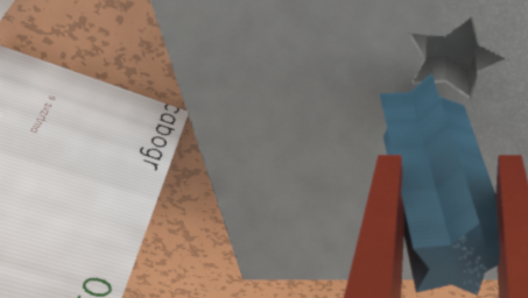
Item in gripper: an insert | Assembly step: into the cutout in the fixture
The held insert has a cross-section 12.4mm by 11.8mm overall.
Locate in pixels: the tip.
x=418, y=110

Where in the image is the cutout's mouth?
x=454, y=59

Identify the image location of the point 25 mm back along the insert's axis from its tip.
x=454, y=240

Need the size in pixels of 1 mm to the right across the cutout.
7.3

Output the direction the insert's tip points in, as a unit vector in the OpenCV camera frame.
[-0.20, -0.65, 0.74]

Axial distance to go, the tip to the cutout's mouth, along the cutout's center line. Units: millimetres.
3.2 mm

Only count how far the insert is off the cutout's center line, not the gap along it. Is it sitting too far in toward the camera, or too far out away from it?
Too far out away from it

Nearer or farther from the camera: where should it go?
nearer

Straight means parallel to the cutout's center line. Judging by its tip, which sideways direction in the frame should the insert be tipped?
Right

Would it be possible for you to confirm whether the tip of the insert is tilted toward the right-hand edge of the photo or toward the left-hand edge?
It is tilted toward the left-hand edge.

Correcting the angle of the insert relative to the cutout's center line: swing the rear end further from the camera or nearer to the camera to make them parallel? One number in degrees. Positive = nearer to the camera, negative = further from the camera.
-4

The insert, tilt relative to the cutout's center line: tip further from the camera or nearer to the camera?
further
